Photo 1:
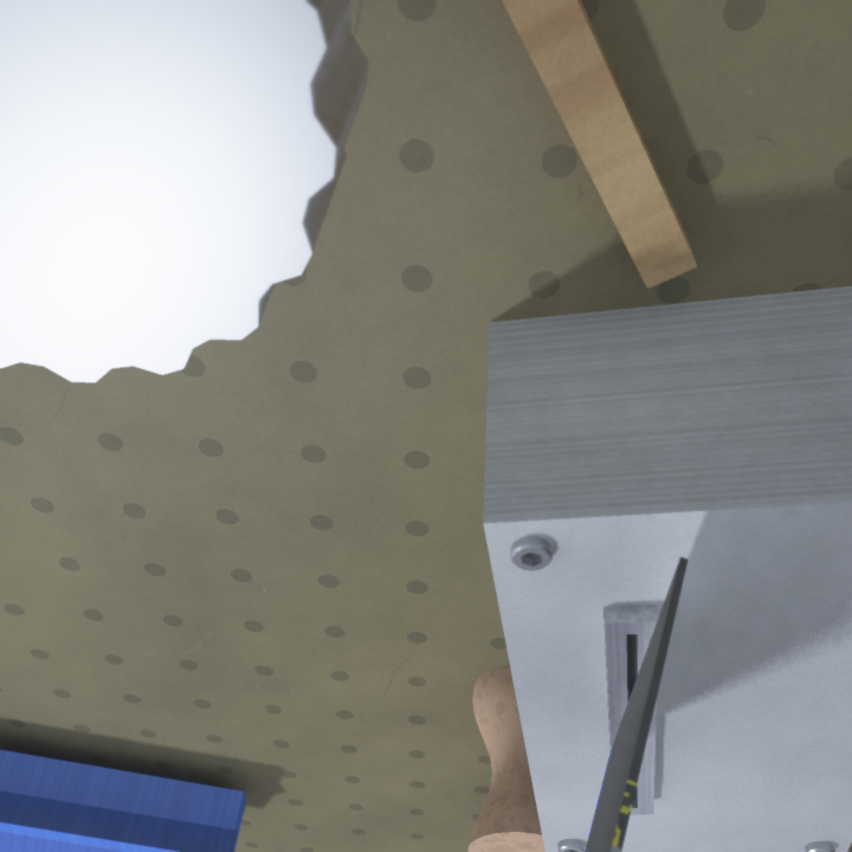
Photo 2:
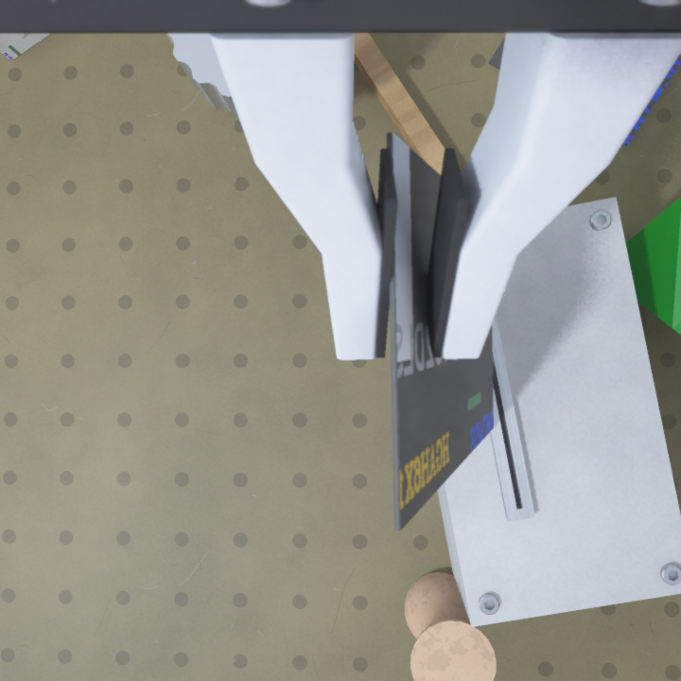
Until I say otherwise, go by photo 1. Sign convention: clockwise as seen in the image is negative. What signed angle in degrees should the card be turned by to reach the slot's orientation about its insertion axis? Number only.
10
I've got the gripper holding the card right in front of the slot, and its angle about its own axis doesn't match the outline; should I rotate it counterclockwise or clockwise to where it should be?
Rotate it 10° counterclockwise.
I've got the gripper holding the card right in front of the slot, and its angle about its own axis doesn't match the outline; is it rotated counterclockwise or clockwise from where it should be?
It's rotated 10° clockwise from where it should be.
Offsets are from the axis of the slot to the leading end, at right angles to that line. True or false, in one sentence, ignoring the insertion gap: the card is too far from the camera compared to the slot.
False, it is not too far from the camera.
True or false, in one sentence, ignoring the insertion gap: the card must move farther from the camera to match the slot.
True, it must move farther from the camera.
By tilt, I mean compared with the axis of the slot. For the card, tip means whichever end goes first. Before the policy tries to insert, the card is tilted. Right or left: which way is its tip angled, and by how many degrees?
Right, 19 degrees
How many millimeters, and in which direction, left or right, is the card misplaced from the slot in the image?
2.6 mm, right
